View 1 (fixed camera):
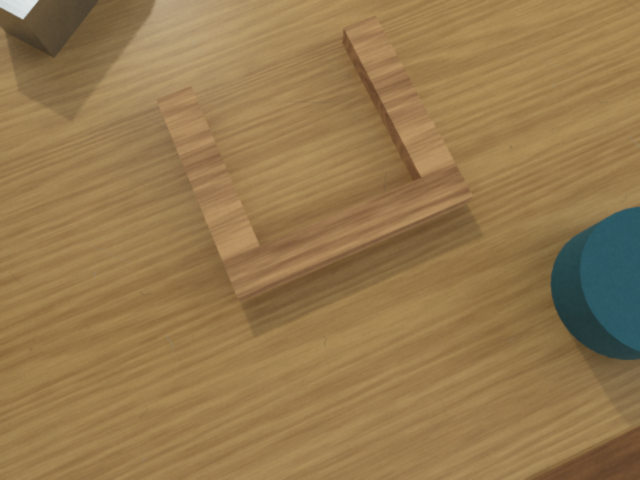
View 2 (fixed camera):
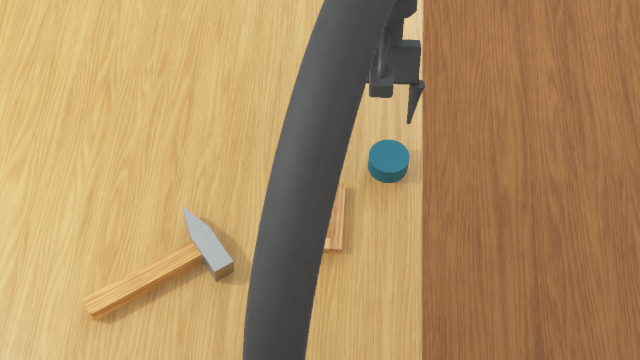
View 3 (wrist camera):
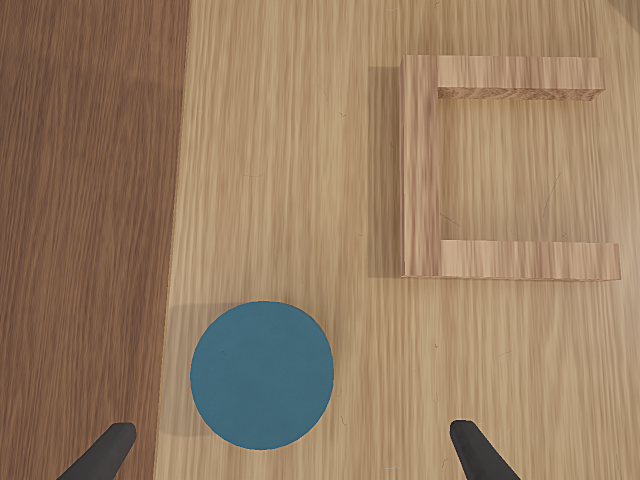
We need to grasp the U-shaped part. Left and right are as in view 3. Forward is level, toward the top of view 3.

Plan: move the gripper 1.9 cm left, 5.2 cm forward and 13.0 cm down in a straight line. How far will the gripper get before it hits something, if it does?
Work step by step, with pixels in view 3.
Path of the gripper's tip: (292, 430) to (277, 265)
Height above the table: 11.0 cm to -2.0 cm
After 11.9 cm, a finger hits the table at (356, 281).
Answer: About 11.9 cm
